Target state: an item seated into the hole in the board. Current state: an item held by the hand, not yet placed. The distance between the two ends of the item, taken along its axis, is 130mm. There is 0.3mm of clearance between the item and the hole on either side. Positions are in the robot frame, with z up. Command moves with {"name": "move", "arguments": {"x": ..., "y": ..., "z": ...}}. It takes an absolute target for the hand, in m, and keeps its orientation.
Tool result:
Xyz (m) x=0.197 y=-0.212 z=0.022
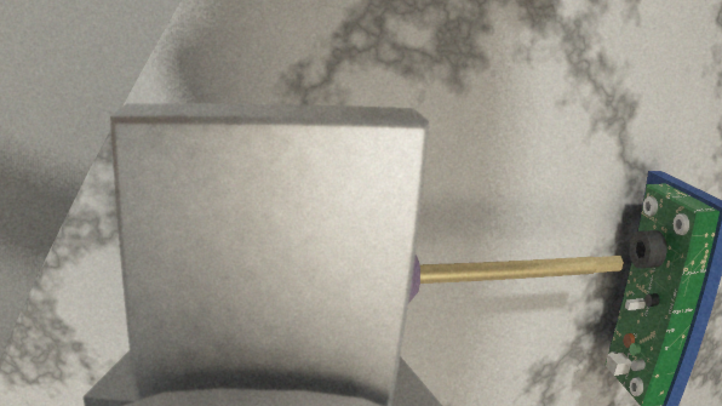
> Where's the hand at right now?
x=0.197 y=-0.212 z=0.022
